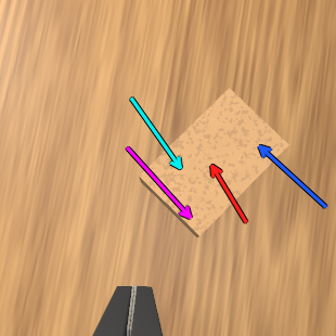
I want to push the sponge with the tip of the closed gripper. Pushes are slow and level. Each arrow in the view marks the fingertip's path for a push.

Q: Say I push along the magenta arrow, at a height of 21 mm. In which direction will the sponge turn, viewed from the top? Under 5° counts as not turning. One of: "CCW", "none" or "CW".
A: CCW
